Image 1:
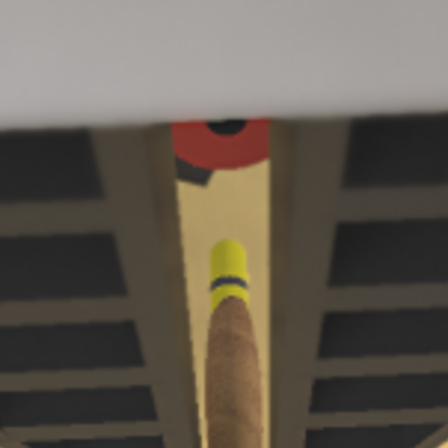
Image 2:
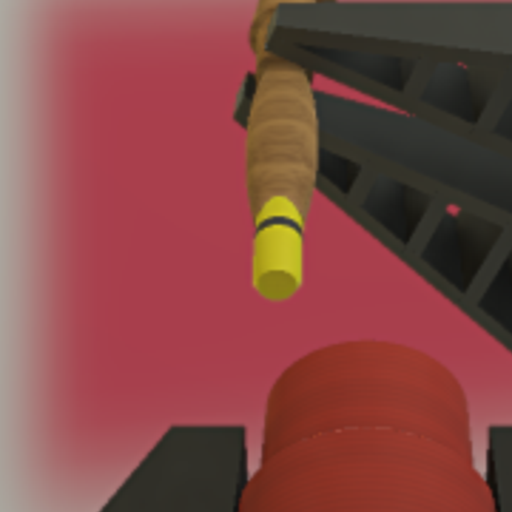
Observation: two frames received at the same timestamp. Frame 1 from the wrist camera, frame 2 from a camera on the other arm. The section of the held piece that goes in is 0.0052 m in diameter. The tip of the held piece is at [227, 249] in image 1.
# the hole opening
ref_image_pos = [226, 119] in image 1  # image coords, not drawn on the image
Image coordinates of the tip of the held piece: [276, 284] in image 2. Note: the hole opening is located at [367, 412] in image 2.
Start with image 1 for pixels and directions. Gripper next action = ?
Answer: Tilt the held piece's tail end 2.6 deg towards the camera, pivoting on its leading end. Shift the held piece 0.8 mm right and 10.0 mm towards the camera. Then push it straight in.
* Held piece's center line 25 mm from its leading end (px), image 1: [233, 408]
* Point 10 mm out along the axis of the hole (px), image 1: [229, 177]
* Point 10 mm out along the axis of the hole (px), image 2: [367, 333]
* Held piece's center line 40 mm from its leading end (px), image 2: [284, 69]
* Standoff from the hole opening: 13.5 mm
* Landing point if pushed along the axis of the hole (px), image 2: [266, 387]
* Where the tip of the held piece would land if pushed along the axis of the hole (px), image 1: [223, 174]
